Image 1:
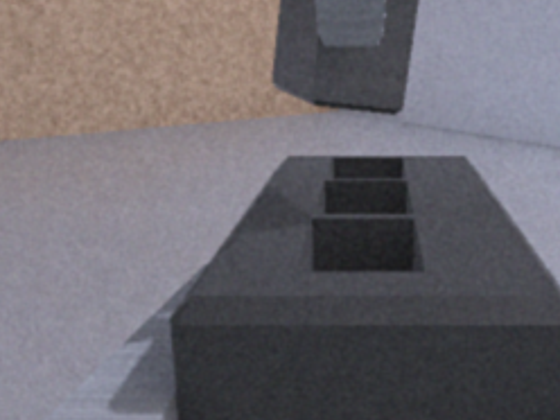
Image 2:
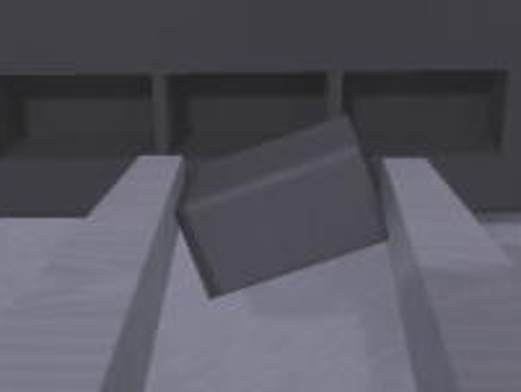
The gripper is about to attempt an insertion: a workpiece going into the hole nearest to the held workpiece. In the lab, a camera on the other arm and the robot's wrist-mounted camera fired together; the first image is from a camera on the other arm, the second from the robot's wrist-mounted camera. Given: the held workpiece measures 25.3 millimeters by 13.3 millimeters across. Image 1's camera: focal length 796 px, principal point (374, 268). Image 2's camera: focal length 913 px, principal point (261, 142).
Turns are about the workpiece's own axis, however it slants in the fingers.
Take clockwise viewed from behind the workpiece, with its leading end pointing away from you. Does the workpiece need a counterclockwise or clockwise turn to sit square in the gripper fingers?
Clockwise
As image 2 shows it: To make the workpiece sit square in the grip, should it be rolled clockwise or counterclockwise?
Clockwise
